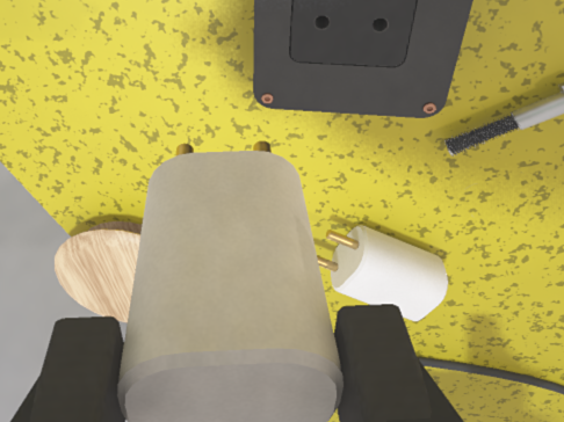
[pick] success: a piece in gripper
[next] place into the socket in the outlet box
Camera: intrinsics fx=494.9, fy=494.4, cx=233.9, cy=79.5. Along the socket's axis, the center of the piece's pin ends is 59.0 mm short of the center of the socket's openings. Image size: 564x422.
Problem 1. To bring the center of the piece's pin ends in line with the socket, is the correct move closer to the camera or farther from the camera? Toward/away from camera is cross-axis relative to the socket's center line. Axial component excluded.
Closer
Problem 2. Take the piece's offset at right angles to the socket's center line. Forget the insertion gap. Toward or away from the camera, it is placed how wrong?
Too far away from the camera
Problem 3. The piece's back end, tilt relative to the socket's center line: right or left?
Right
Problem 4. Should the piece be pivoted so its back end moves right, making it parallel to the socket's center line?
No
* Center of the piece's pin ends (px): (223,147)
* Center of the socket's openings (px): (350,23)
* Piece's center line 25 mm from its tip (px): (225,226)
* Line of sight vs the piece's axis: 39.7°
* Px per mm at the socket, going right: 3.1
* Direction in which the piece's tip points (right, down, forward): [-0.04, -0.53, 0.85]
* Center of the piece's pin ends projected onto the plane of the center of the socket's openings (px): (246,38)
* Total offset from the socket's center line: 35.5 mm
